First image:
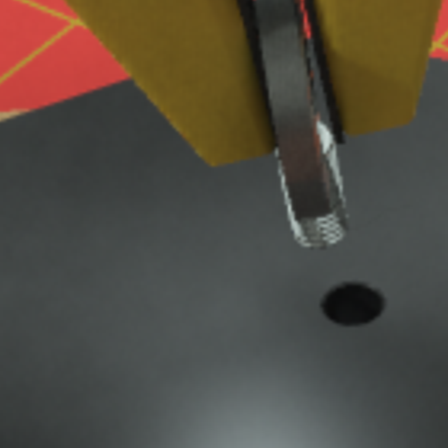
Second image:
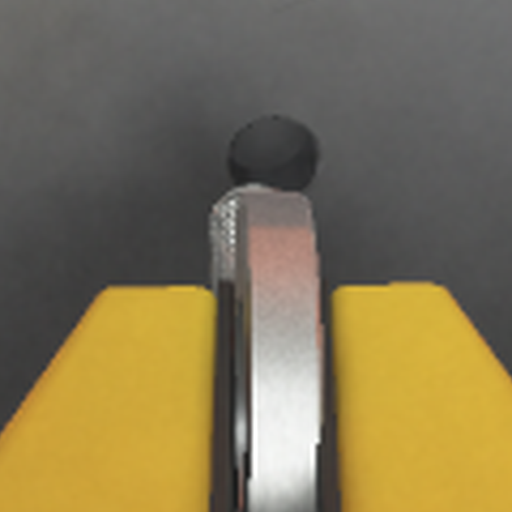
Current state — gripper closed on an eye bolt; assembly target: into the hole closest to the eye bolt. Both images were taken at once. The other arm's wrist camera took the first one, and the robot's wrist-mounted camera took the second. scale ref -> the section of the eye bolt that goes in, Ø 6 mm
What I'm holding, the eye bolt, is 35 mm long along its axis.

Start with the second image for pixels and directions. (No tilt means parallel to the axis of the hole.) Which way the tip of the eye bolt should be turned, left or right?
It should be turned to the left.
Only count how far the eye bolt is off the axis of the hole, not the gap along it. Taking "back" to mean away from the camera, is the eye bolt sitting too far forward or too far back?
too far forward
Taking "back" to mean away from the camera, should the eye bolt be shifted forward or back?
back
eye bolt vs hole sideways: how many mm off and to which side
3 mm, left
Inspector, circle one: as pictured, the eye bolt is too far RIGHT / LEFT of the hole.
Left
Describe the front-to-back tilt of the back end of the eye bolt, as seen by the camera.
Leaning away from the camera
